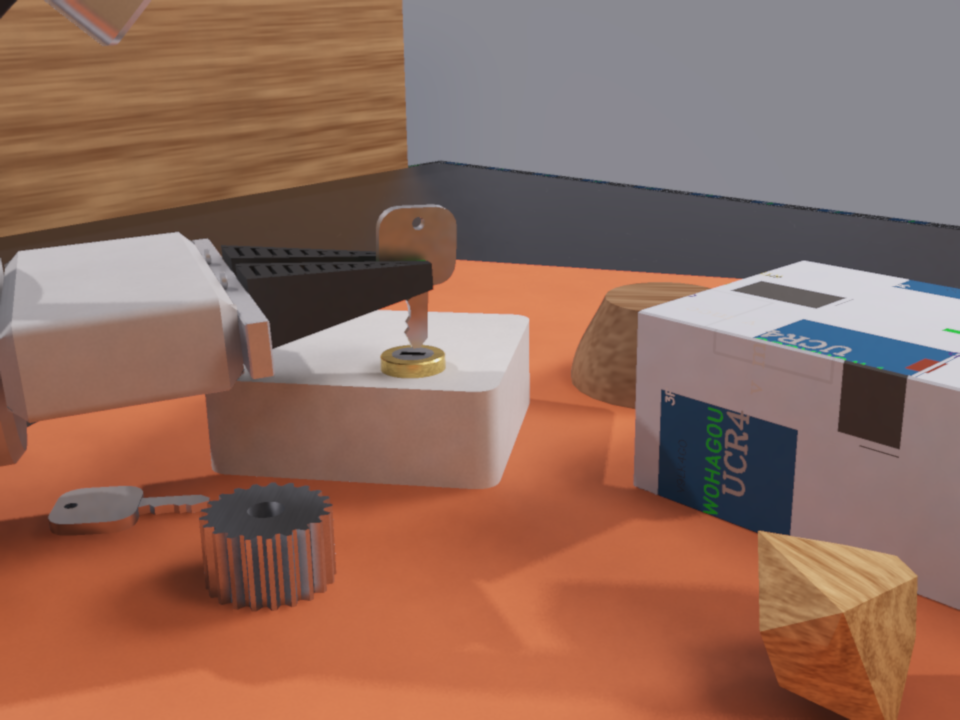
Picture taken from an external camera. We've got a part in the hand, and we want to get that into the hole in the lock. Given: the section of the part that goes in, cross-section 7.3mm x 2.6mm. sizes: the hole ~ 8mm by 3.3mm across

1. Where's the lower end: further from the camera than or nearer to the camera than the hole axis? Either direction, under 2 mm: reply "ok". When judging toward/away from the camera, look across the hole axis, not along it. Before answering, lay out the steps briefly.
Lower end at (415, 346), hole at (412, 353)
Gap along the axis ≈ 2.3 mm
Pushed straight in, it lands at (415, 353)
Its miss has a component of 0.2 px nearer to the camera
Scale that way ≈ 0.97 px/mm
Offset = 0.2 / 0.97 = 0.2 mm
=> ok
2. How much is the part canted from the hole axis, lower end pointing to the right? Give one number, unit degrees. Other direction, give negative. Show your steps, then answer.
Lower end at (415, 346)
30 mm back along its center line: (416, 253)
If it were straight, that would be at (412, 253)
The difference has a component of 4.2 px to the right
At about 3.26 px/mm, that's 4.2 / 3.26 = 1.3 mm
Its tail end leans asin(1.3 / 30) = 2° that way, so its lower end points to the left
=> -2
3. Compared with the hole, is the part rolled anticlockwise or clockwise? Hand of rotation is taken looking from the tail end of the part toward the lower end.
Anticlockwise
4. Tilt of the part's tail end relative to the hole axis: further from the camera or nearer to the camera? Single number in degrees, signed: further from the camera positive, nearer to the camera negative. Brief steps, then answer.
If it were straight, the part would be seen about 72° from end-on
It's seen about 72° from end-on
Its tail end leans 72 - 72 = 0°
=> 0
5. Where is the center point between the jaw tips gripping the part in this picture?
(424, 271)
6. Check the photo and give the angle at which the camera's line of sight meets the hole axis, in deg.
72
